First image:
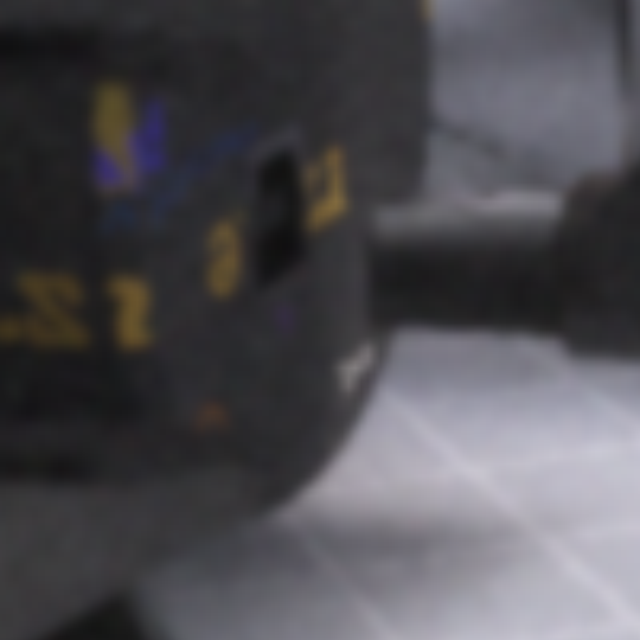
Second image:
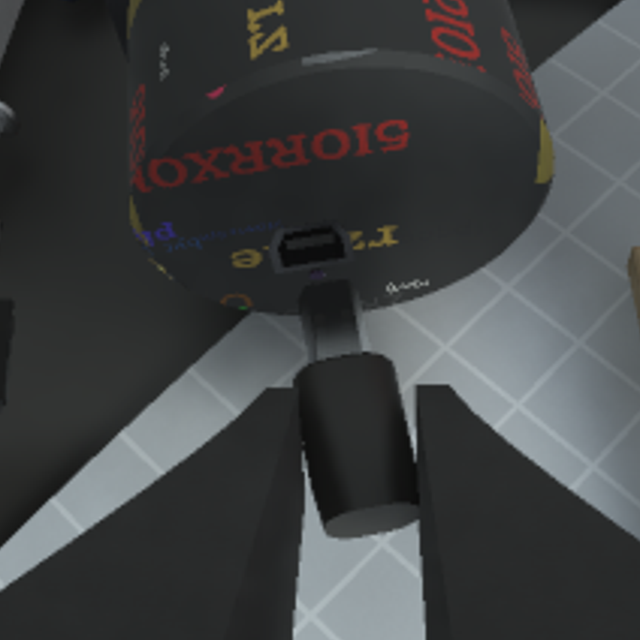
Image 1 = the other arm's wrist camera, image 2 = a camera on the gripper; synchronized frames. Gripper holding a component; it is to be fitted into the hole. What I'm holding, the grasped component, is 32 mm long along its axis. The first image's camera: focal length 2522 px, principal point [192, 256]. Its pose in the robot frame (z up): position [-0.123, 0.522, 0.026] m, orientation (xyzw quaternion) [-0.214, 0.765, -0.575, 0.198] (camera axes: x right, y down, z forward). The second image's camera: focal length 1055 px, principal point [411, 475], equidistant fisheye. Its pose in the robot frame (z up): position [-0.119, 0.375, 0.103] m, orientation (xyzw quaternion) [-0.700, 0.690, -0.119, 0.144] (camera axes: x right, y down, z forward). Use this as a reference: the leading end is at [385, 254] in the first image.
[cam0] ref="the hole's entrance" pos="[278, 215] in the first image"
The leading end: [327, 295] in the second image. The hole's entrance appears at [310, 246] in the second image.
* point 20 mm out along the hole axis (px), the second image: [328, 377]
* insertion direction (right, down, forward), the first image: [-0.92, -0.05, 0.40]
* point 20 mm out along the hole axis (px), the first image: [592, 231]
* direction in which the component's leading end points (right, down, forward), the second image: [-0.20, -0.91, 0.36]
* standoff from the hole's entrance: 7 mm
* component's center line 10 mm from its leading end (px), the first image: [544, 261]
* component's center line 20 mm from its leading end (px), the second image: [354, 430]

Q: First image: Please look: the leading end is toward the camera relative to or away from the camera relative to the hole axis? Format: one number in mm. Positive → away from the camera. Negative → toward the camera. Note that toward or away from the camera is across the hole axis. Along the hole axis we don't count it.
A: 2

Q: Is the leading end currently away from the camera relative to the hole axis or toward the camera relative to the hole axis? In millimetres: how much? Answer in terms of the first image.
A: 2 mm away
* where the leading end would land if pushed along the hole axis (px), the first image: [287, 249]
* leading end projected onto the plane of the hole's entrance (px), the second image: [321, 255]
